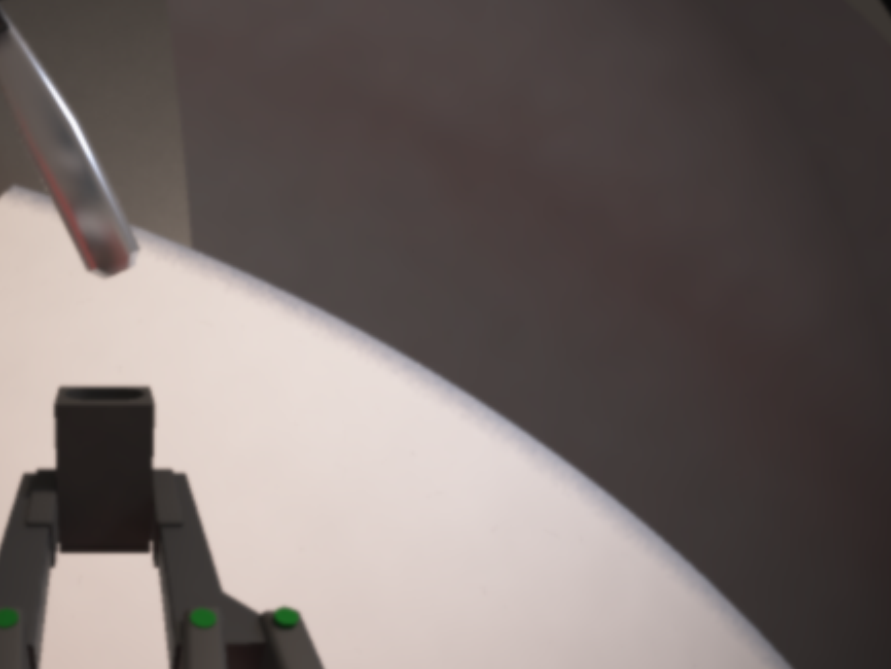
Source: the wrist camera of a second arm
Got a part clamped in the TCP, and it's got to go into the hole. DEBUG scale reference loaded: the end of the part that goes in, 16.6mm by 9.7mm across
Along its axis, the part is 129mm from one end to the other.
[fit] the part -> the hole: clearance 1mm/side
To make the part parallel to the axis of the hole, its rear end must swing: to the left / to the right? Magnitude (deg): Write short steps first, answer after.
Leading end at x=118, y=272
50 mm back along its center line: x=42, y=117
If it were straight, that would be at x=119, y=103
The difference has a component of 76.2 px to the left
At about 3.67 px/mm, that's 76.2 / 3.67 = 20.8 mm
Its rear end leans asin(20.8 / 50) = 25° that way, so its leading end points to the right
So: 25° right
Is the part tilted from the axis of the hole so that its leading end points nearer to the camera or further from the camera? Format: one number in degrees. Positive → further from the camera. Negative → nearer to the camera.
4
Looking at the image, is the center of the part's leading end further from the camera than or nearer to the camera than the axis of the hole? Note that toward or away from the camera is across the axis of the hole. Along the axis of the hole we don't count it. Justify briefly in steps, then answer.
Leading end at x=118, y=272, hole at x=104, y=393
Gap along the axis ≈ 25.8 mm
Pushed straight in, it lands at x=118, y=358
Its miss has a component of 34.0 px further from the camera
Scale that way ≈ 0.87 px/mm
Offset = 34.0 / 0.87 = 39.1 mm
So: Further
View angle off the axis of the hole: 75°
